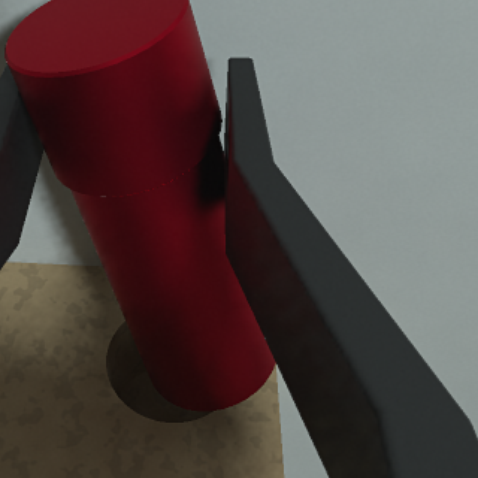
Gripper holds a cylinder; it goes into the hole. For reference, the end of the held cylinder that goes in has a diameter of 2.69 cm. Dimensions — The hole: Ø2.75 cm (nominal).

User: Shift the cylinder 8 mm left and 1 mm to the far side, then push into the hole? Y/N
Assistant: No. Swing the cylinder's tail end 15.0° right and 3.9° to the near side, pivoting on its tip. Then make that move, and slide it straight in.
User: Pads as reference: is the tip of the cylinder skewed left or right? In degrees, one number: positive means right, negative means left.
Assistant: +15.0
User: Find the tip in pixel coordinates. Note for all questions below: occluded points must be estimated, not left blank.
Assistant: [213, 355]
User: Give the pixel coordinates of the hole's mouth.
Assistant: [172, 359]
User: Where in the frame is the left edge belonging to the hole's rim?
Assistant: [106, 355]
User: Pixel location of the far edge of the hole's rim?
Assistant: [174, 304]
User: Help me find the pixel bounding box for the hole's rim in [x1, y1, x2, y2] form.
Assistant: [106, 304, 238, 422]
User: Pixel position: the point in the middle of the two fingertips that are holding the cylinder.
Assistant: [132, 103]
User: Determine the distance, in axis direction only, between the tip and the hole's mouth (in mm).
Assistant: 4
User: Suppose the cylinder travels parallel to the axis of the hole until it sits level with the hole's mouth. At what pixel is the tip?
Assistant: [212, 368]
